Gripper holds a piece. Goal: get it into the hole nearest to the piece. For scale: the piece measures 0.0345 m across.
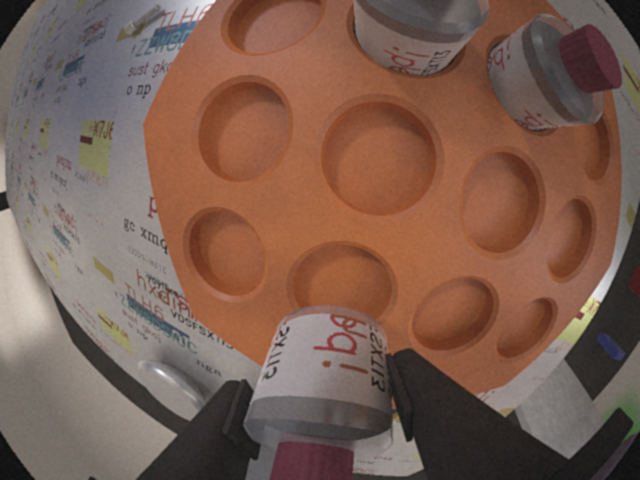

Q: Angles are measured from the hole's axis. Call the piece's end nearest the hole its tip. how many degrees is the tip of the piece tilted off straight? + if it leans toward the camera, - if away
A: +8°

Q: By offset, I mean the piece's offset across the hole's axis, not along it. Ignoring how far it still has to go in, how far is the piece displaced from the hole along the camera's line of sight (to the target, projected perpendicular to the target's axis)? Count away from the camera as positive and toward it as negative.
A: +7.9 mm

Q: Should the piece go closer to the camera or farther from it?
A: Closer

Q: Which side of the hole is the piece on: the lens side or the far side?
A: the far side

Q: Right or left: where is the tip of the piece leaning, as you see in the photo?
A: left
